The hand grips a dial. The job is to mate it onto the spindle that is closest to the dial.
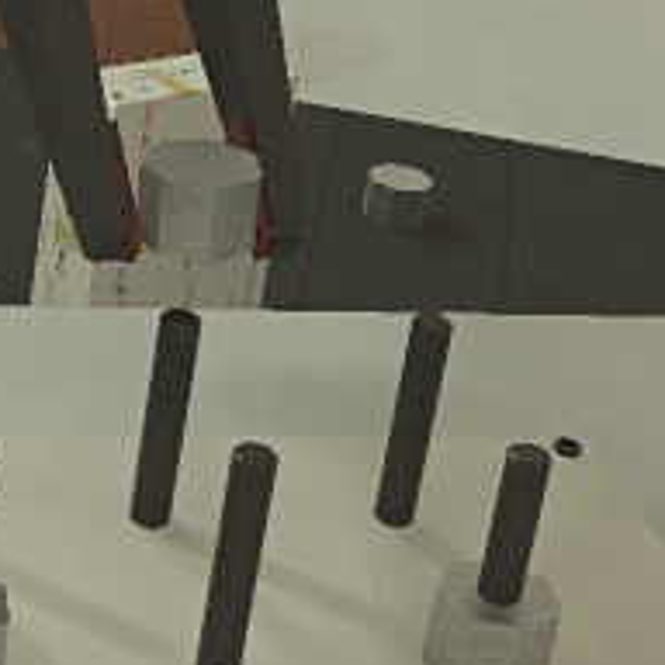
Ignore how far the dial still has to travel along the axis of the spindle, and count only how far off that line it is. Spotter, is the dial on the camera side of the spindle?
No
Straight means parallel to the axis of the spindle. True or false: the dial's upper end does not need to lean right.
false
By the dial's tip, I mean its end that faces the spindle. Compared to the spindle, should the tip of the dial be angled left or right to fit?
Left.
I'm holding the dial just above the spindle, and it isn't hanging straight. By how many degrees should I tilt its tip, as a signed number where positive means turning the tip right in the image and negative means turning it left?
-3°
